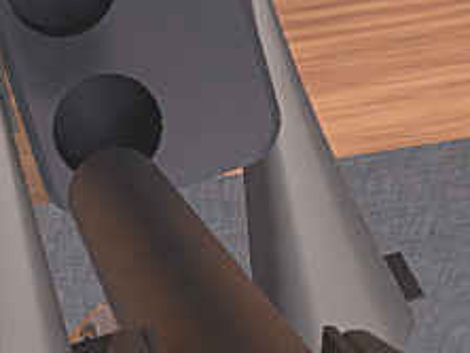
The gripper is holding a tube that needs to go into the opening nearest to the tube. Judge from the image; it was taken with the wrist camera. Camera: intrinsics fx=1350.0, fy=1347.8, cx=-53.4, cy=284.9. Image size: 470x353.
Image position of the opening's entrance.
[107, 128]

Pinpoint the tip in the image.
[116, 195]

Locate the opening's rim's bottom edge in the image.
[105, 181]

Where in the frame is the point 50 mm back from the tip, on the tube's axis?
[167, 279]

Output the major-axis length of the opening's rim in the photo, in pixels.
111 px

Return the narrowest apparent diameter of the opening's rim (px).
107 px

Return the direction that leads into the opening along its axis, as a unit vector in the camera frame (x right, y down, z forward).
[0.01, -0.28, 0.96]

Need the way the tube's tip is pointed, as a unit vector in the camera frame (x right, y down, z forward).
[0.00, -0.26, 0.96]

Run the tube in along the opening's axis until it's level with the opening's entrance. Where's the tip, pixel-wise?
[104, 171]

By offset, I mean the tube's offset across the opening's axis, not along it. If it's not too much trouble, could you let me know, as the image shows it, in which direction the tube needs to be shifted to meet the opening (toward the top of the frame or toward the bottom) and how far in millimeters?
Toward the top of the frame, 7.4 mm

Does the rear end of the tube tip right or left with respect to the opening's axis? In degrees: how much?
Right, 0.6°

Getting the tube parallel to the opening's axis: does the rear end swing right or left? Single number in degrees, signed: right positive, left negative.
-0.6

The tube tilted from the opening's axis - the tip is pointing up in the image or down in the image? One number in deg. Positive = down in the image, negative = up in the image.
0.8
